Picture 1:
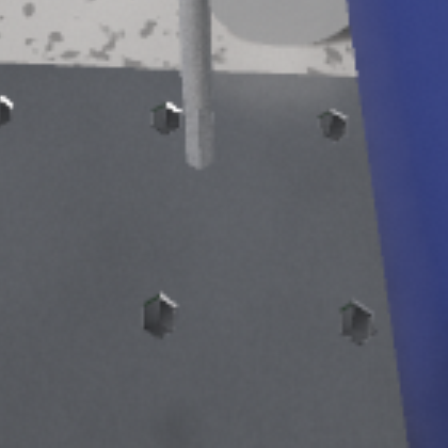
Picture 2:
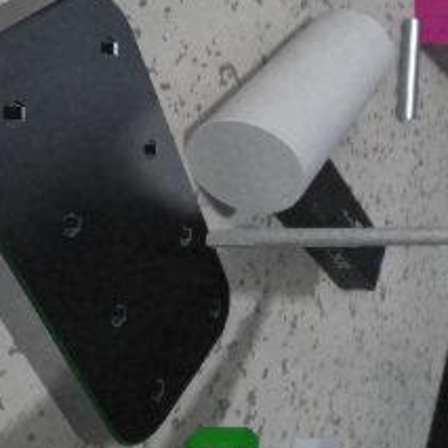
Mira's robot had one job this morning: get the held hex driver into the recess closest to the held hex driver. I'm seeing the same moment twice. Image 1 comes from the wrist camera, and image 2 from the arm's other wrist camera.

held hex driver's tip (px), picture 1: [200, 156]
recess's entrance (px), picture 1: [159, 316]
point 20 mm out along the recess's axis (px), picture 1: [168, 197]
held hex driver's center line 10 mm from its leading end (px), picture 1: [197, 94]
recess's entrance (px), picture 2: [72, 224]
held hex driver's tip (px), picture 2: [210, 239]
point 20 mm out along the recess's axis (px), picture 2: [176, 229]
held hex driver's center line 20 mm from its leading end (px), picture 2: [307, 237]
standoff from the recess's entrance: 25 mm
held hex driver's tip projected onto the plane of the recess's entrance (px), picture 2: [84, 232]
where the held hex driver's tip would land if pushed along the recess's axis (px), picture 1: [187, 302]

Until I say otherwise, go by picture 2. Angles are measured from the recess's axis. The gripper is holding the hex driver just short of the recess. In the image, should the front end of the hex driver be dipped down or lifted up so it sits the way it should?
up

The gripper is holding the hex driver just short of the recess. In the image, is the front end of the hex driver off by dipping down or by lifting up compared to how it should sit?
down

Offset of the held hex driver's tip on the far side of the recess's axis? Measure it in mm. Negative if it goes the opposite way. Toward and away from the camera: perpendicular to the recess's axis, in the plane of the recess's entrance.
4

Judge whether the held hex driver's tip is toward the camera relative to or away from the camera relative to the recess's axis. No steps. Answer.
away

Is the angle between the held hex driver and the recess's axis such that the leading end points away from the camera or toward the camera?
away
